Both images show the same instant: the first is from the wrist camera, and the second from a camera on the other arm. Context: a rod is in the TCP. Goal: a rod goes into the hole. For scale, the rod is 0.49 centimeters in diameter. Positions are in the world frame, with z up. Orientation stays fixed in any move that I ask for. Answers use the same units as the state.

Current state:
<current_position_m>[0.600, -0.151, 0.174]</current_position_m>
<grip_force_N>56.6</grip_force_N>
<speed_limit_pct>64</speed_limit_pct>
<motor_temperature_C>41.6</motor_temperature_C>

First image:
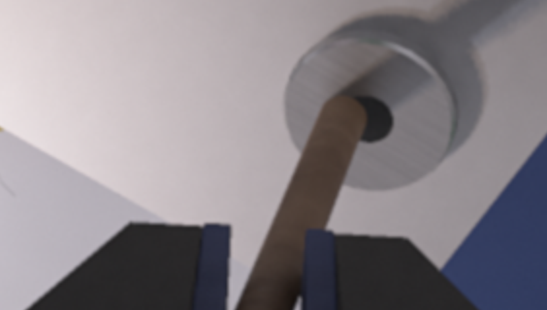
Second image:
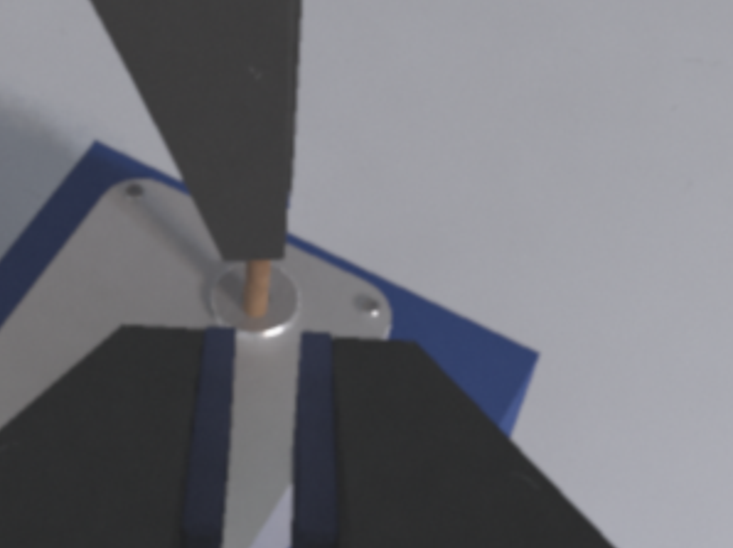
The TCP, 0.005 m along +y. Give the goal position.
[0.600, -0.146, 0.174]

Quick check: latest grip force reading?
56.6 N
